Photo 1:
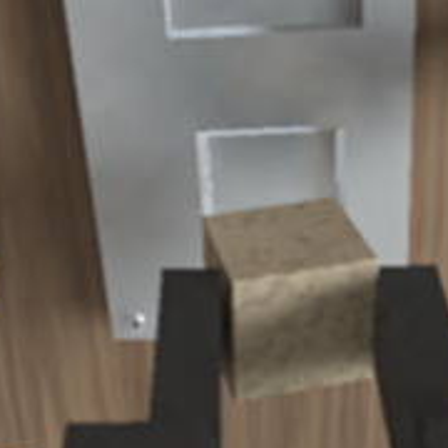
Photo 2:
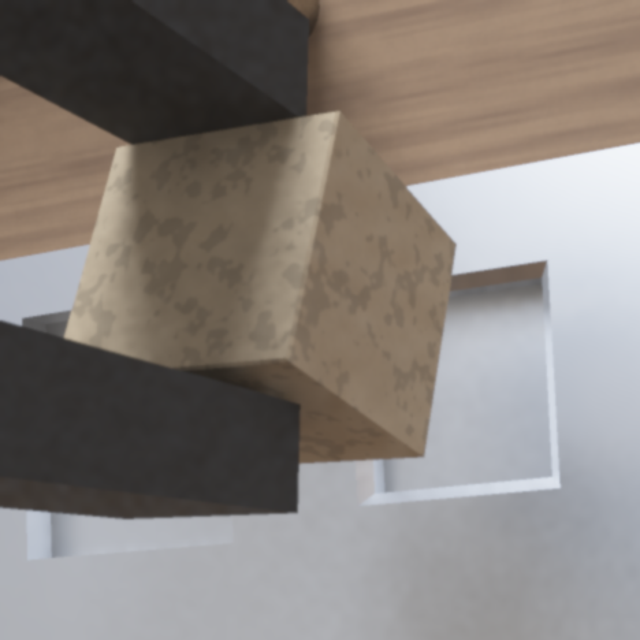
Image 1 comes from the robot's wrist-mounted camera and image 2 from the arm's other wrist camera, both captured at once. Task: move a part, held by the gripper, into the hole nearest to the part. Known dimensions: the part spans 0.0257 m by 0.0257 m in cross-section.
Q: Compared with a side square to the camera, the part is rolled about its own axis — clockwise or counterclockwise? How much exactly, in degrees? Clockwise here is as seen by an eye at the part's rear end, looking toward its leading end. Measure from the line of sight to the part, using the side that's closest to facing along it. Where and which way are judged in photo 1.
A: clockwise, 23.0°
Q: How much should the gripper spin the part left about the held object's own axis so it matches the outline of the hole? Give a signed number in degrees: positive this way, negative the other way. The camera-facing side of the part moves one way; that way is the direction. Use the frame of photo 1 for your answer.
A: 2.7
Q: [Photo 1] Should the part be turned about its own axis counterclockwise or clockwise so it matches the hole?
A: counterclockwise
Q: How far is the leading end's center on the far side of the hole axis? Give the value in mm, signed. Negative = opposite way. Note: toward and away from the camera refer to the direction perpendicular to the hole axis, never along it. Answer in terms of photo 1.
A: 0.5
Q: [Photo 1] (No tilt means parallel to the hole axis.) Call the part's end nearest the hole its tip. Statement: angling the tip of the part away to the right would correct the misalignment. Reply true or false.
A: true
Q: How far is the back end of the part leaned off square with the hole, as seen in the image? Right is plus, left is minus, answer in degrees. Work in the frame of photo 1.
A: 15.8°
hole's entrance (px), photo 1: (273, 193)
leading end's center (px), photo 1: (268, 263)
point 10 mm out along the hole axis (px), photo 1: (273, 218)
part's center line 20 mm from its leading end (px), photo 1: (300, 324)
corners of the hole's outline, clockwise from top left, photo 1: (204, 139), (336, 133), (337, 245), (213, 249)
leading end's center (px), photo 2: (340, 356)
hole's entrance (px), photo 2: (450, 385)
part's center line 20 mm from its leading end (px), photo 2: (214, 259)
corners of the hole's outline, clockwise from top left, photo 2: (359, 301), (536, 274), (547, 476), (367, 492)
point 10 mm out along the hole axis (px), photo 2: (410, 372)
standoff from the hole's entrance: 25.4 mm
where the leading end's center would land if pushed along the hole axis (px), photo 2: (454, 393)
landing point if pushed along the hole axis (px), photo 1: (267, 196)
